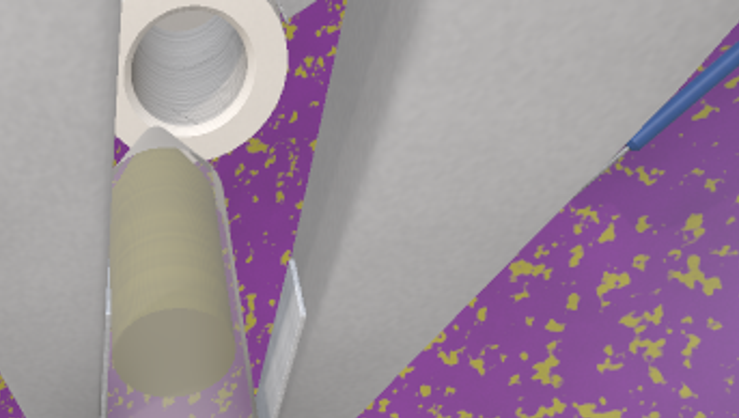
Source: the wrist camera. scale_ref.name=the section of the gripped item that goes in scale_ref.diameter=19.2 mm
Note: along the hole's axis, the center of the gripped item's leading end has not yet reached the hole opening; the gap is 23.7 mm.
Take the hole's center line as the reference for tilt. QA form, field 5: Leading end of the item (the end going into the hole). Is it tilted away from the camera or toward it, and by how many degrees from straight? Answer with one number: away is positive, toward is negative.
-2°
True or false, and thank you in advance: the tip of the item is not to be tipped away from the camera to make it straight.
False
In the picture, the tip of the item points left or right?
left
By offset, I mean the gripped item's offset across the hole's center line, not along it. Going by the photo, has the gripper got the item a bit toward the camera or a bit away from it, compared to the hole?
A bit toward the camera, 2 mm.
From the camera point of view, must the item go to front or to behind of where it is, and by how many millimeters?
To behind, 2 mm
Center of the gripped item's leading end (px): (155, 139)
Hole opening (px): (189, 75)
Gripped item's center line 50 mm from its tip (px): (173, 357)
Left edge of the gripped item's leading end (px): (140, 141)
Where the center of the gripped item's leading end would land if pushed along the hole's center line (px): (153, 68)
